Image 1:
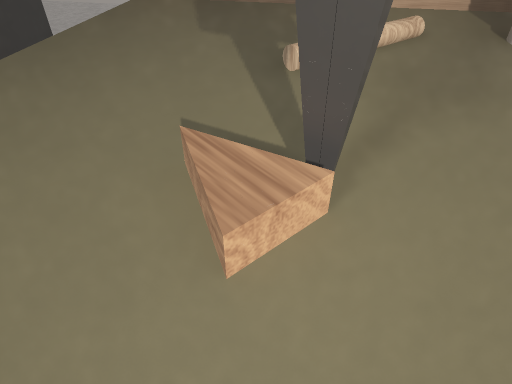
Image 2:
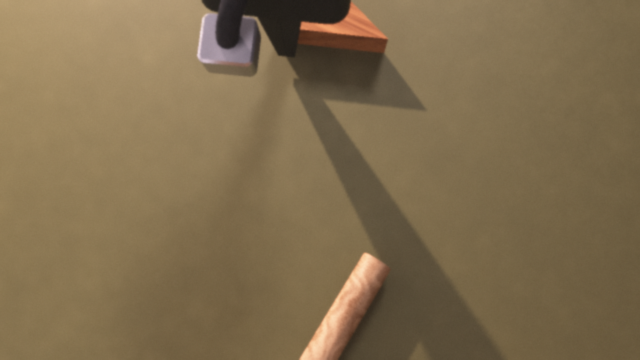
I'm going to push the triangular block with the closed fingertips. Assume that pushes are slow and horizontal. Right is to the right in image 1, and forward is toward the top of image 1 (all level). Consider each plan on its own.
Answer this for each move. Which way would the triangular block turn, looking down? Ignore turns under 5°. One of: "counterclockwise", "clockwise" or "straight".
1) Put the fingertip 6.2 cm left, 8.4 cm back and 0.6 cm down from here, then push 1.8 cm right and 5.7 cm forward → counterclockwise
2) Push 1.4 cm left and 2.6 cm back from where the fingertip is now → clockwise
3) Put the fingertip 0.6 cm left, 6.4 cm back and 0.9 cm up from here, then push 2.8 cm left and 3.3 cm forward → straight
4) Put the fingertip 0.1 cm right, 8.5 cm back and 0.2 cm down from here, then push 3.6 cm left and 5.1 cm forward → straight
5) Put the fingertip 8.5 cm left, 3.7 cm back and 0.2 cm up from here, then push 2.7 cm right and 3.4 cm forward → clockwise
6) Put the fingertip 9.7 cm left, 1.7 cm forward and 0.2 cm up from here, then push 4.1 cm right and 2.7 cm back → clockwise
